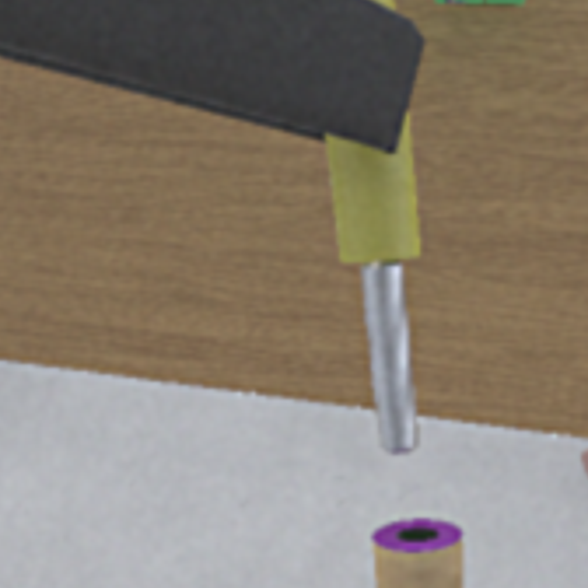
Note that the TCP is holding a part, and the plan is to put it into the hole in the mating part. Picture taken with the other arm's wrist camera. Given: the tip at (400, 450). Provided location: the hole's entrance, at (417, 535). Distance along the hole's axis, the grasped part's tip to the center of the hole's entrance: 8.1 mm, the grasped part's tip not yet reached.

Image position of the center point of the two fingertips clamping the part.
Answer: (407, 101)

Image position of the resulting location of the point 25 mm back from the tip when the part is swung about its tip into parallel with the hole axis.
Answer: (385, 174)

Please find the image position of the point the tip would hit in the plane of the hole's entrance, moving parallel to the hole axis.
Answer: (404, 526)

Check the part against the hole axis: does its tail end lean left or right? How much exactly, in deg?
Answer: left, 2.8 degrees

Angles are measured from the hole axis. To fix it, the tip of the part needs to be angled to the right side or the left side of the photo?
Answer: It needs to be angled to the left side.

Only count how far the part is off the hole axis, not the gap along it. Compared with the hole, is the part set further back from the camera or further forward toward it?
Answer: Further back

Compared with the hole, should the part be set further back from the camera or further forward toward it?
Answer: Further forward

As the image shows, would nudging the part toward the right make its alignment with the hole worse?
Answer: No

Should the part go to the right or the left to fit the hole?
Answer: It should go to the right.

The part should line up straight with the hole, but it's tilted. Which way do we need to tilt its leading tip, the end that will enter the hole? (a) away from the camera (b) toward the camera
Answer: a

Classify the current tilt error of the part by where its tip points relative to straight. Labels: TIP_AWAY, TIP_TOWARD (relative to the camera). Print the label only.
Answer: TIP_TOWARD

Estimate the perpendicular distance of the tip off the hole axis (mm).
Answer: 3.0 mm
